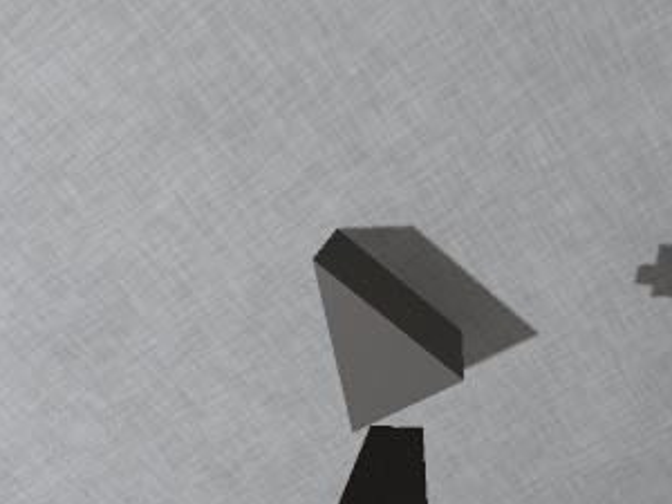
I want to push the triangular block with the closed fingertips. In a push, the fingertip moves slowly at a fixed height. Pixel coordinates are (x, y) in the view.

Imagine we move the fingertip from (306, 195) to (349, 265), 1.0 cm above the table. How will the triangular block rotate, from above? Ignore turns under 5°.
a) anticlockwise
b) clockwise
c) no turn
c
